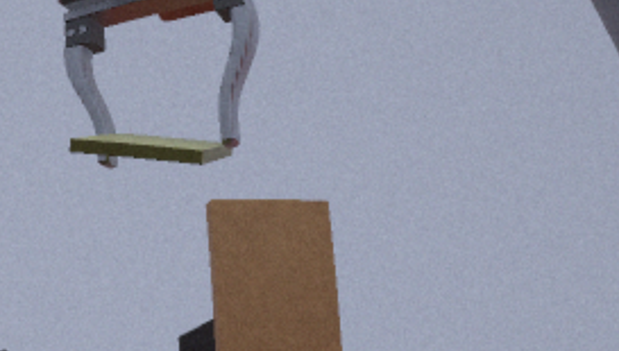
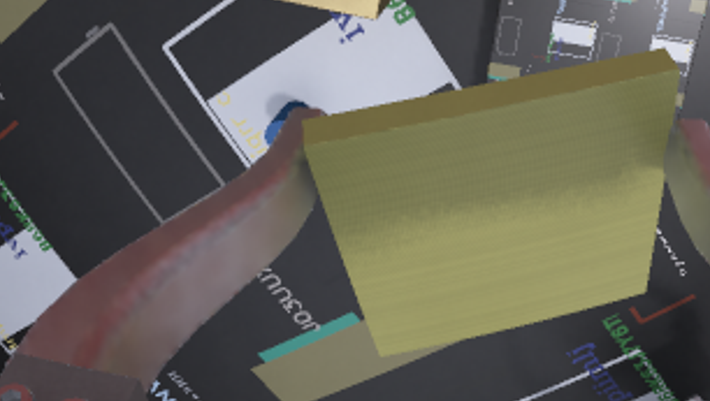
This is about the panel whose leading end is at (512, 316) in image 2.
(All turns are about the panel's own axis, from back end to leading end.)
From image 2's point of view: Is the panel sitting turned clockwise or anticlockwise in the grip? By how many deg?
Anticlockwise, 15°
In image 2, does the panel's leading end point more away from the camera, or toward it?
Away
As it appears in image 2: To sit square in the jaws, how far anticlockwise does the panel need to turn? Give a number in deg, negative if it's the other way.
-15
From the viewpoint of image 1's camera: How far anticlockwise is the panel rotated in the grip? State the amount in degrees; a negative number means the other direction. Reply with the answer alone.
-15
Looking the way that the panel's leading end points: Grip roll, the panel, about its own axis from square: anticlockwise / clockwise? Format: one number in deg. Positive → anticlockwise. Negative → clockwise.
15
